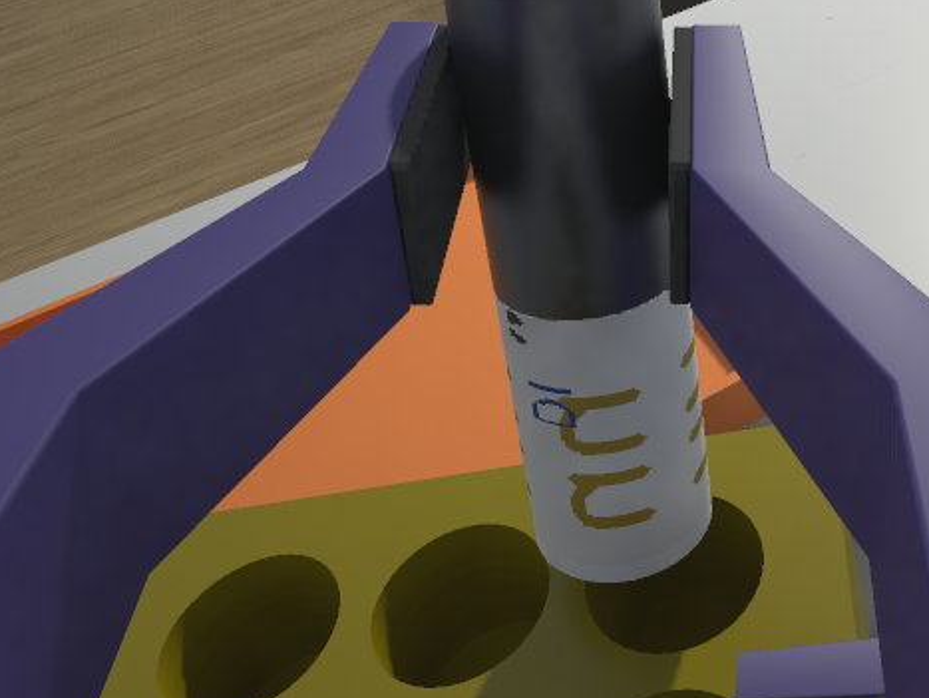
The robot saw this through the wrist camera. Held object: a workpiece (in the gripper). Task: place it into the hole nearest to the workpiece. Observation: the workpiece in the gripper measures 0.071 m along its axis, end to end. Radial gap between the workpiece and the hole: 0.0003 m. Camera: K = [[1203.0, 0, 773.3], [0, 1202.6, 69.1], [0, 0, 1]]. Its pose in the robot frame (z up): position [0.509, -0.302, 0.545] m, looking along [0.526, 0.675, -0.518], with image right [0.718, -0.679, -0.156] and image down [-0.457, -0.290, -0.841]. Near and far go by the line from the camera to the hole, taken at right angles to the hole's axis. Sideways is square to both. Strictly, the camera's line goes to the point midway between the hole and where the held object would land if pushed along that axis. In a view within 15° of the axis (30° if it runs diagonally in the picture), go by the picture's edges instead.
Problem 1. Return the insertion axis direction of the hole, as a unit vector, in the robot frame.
[0.00, 0.00, -1.00]

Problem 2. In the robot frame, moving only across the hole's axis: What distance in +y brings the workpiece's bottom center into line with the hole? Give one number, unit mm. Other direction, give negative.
-6.1

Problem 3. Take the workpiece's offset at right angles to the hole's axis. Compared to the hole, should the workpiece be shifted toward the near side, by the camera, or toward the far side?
Toward the near side, 5.1 mm.

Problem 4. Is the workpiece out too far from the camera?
Yes

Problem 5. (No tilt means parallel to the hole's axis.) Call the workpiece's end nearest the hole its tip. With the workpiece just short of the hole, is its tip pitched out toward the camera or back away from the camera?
Out toward the camera

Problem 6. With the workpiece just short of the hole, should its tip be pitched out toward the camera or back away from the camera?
Back away from the camera

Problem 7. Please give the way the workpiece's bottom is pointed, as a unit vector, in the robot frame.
[-0.18, -0.06, -0.98]

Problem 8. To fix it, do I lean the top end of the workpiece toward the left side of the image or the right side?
Left side

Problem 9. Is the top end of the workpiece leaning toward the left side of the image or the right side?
Right side

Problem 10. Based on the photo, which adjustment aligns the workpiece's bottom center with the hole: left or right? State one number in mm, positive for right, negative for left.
3.6

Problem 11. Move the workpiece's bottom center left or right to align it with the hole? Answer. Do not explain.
Right
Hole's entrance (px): [674, 568]
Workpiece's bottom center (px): [624, 517]
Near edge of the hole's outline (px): [700, 644]
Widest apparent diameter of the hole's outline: 187 px
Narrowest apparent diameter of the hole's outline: 151 px
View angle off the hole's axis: 38 degrees
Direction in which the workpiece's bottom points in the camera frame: [0.06, 0.93, 0.37]
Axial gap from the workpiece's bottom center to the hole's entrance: 5.5 mm
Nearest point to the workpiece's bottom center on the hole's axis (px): [664, 539]
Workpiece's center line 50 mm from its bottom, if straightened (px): [512, 187]
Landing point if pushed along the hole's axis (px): [634, 546]
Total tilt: 11 degrees
